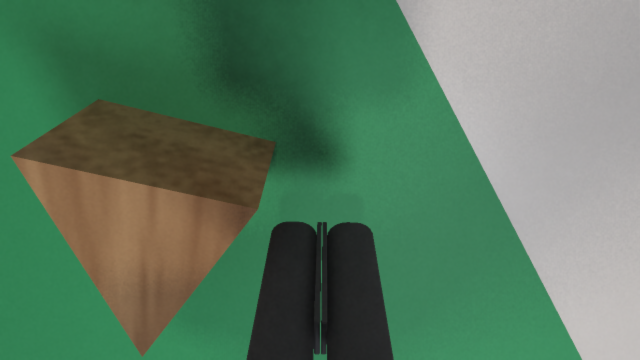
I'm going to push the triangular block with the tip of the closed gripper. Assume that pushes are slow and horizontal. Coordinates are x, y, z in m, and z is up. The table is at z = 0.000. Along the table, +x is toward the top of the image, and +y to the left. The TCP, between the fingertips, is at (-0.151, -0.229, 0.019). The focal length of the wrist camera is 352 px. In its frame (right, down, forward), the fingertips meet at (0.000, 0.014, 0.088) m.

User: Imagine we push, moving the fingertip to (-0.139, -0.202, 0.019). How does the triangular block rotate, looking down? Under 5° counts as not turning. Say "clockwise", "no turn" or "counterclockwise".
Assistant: counterclockwise

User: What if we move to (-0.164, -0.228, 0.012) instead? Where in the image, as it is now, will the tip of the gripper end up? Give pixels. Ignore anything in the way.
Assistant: (319, 253)

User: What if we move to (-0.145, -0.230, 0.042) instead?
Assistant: (327, 294)
